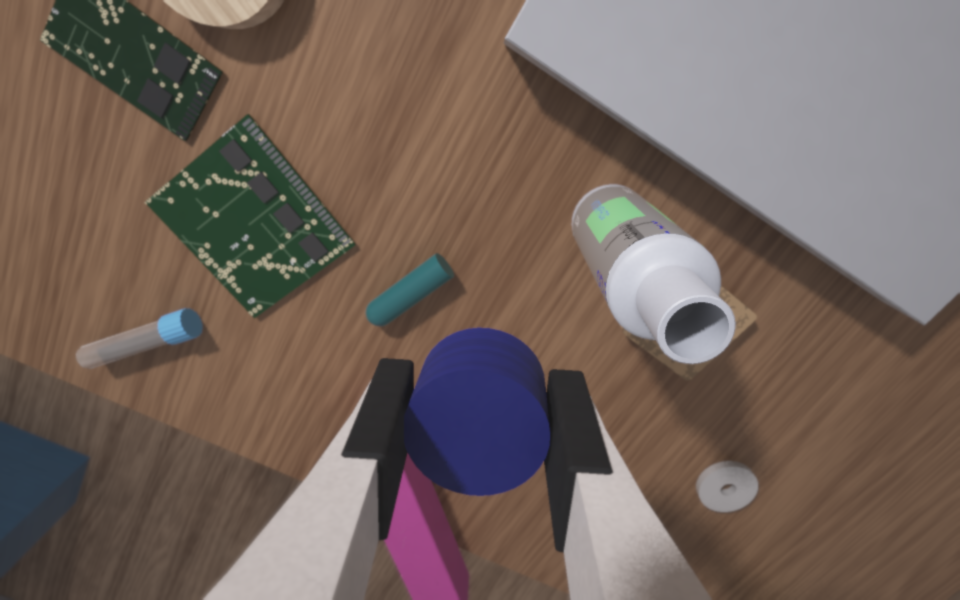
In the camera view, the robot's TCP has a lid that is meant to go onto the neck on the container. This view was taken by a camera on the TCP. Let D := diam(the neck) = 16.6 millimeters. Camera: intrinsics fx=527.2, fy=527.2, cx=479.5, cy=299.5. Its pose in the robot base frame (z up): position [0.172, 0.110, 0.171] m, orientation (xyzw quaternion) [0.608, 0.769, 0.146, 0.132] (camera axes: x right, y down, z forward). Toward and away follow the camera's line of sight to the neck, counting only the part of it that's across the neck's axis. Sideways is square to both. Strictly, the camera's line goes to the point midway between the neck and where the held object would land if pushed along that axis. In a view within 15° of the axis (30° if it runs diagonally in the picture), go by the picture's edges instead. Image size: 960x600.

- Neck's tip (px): [696, 331]
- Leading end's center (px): [482, 384]
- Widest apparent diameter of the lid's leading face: 125 px
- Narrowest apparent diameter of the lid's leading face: 109 px
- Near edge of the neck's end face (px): [687, 298]
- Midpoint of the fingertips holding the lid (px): [479, 400]
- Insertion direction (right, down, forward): [0.03, -0.39, 0.92]
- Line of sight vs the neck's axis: 33°
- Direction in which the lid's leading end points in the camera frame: [0.07, -0.34, 0.94]
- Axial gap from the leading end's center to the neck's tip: 20.3 mm
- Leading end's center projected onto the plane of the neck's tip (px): [484, 335]
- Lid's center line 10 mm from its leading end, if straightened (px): [481, 416]
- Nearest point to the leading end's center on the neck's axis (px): [736, 380]

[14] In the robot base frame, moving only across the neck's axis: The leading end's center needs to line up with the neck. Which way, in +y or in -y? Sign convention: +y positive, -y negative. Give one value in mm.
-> 44.2

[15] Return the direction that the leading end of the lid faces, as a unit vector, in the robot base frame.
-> [0.03, 0.05, -1.00]

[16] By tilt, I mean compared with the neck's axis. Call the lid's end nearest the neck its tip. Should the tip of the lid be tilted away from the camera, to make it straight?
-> No

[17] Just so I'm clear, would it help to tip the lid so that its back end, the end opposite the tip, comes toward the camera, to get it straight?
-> No
